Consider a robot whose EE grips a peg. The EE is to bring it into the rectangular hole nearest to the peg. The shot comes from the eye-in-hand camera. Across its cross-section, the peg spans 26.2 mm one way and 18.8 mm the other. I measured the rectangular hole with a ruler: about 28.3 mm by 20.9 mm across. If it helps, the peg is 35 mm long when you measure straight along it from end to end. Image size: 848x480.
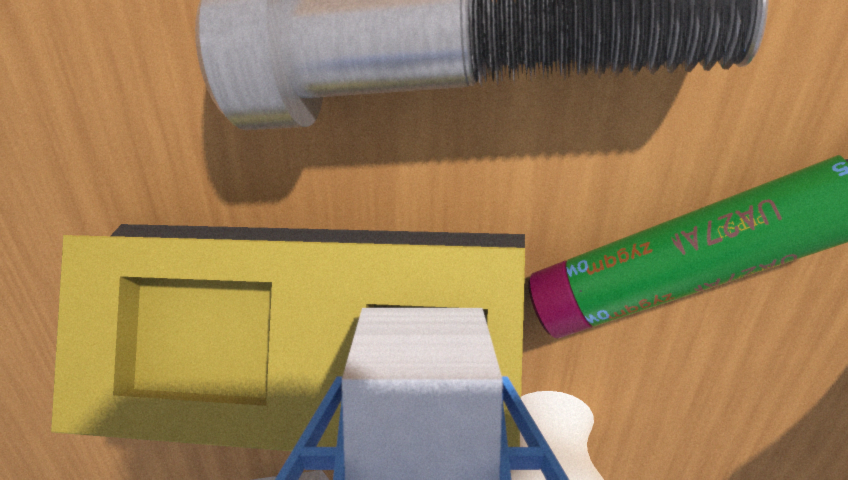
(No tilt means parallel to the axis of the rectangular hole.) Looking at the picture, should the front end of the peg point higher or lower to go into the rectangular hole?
lower
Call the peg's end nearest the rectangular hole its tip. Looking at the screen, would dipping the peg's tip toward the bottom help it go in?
Yes
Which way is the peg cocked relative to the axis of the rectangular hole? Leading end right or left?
left
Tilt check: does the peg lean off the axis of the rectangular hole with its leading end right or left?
left
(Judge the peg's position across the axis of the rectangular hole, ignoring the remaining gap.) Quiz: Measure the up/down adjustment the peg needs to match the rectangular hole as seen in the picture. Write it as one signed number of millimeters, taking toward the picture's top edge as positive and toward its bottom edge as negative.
-1 mm
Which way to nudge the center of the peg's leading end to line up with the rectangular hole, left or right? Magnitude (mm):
0 mm
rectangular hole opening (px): (424, 352)
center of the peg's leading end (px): (422, 348)
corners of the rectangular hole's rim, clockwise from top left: (366, 303), (487, 308), (485, 402), (362, 394)
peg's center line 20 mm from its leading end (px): (422, 389)
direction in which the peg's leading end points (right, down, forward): [0.00, -0.23, 0.97]
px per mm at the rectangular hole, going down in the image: 4.4
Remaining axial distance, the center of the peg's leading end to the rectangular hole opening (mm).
Hard to tell from nearly end-on: probably 0 to 15 mm. A side view would settle it.
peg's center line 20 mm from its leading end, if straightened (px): (407, 360)
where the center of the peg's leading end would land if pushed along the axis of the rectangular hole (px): (425, 346)
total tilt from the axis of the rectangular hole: 18°
